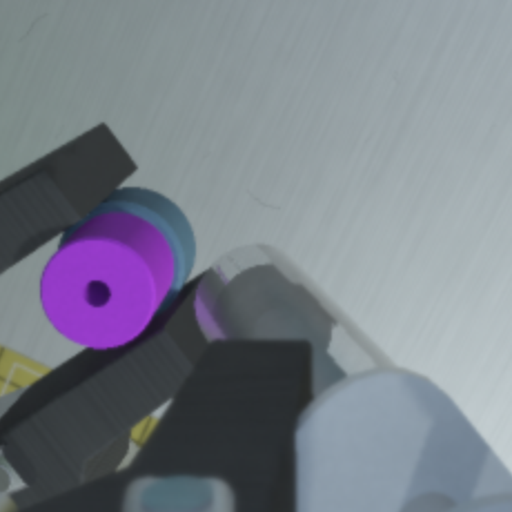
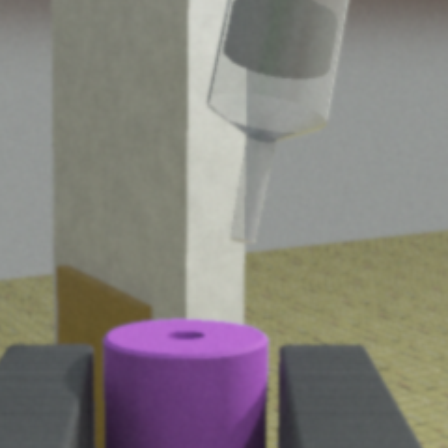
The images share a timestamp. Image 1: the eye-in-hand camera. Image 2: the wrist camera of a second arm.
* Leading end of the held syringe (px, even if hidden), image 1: (227, 267)
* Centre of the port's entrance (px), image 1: (96, 293)
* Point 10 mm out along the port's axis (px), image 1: (78, 317)
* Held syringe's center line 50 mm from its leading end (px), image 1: (329, 398)
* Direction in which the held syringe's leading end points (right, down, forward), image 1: [-0.33, -0.16, 0.93]
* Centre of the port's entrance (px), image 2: (185, 335)
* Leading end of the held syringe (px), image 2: (242, 240)
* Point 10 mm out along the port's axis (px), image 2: (185, 235)
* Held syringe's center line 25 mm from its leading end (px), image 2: (280, 38)
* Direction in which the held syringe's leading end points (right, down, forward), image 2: [-0.19, 0.95, -0.24]
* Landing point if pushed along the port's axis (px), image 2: (241, 298)
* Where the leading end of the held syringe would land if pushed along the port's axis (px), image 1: (235, 253)

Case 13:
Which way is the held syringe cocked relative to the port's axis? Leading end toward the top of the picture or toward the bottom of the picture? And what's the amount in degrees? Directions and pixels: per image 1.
Down, 1°

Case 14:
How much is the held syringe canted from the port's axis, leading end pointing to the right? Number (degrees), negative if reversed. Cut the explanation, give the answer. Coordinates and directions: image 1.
-21

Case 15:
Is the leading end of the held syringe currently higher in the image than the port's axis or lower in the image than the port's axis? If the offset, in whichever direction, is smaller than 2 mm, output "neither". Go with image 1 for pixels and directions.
Higher

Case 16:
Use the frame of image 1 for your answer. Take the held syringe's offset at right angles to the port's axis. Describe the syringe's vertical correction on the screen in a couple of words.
Move it down

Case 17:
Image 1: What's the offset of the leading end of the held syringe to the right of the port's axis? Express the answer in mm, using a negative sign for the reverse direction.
19.4

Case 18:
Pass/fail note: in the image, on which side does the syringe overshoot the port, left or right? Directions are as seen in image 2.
Right

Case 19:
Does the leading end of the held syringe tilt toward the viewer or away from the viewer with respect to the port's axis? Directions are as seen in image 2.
Toward

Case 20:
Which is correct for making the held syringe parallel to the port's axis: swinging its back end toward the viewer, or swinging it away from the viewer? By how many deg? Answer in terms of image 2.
Toward, 18°
